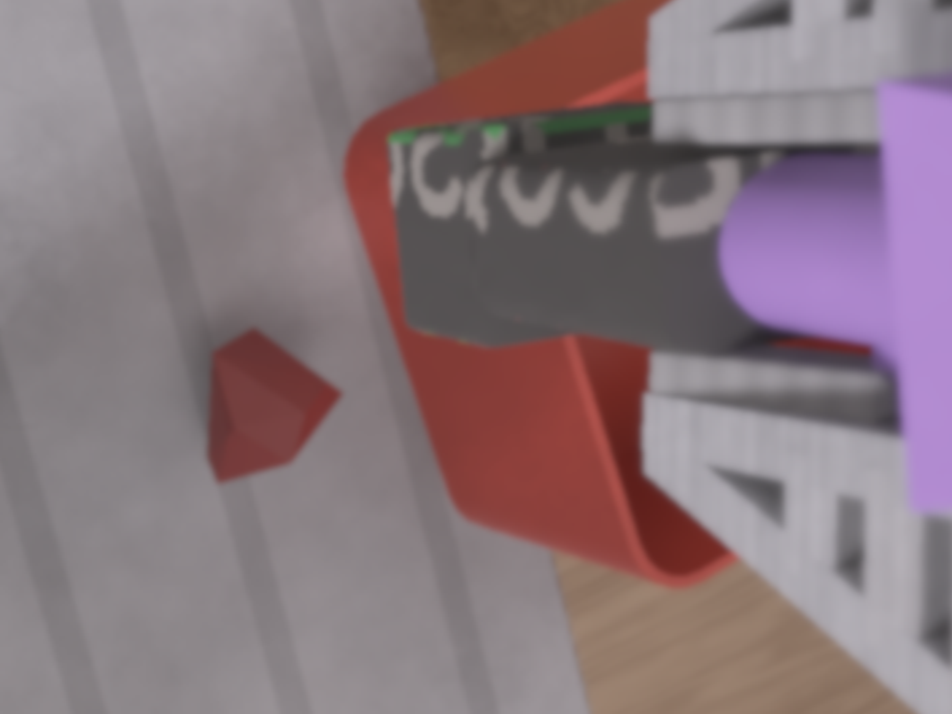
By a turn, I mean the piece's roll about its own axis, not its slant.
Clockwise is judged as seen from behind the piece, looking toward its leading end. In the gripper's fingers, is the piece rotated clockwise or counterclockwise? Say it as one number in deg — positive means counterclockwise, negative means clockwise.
7
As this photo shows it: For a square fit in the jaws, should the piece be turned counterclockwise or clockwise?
Clockwise
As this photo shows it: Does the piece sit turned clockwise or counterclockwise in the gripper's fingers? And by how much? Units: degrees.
7° counterclockwise
